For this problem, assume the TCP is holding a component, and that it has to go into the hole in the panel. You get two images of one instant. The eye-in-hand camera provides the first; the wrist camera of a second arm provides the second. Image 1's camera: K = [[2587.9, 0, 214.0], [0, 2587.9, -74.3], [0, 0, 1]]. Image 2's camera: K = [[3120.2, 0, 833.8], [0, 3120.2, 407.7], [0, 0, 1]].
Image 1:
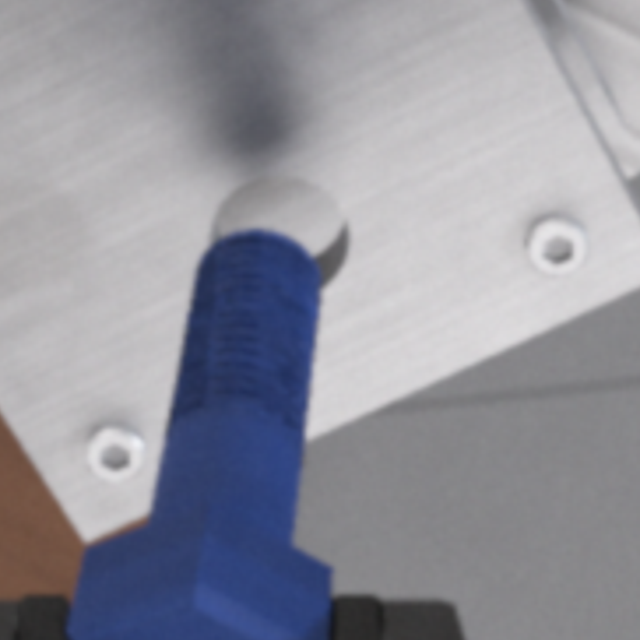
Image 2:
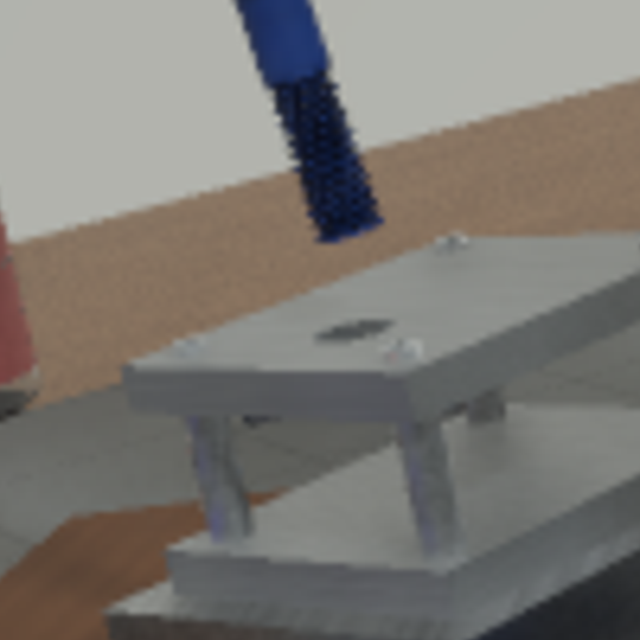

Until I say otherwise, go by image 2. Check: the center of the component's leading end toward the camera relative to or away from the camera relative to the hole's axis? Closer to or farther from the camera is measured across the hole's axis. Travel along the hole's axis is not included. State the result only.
Away
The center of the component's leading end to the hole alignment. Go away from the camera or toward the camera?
Toward
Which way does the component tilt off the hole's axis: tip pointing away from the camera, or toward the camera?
Toward
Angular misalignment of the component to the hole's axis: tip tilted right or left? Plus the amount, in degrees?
Right, 7 degrees
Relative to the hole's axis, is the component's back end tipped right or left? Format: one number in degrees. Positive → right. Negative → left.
-7
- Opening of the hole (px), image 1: [279, 239]
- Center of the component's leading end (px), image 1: [259, 280]
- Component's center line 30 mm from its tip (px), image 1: [208, 606]
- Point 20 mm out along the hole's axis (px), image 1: [279, 395]
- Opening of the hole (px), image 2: [354, 331]
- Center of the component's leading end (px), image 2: [351, 233]
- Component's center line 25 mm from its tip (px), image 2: [276, 11]
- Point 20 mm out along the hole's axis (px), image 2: [315, 152]
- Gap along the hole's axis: 10.3 mm
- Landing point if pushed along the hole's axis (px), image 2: [371, 324]
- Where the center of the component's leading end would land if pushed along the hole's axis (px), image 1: [260, 206]
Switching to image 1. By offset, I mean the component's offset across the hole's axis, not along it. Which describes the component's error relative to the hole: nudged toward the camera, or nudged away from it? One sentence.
It's nudged toward the camera.
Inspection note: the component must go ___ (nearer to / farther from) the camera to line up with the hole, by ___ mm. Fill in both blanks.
Farther from, 2.3 mm
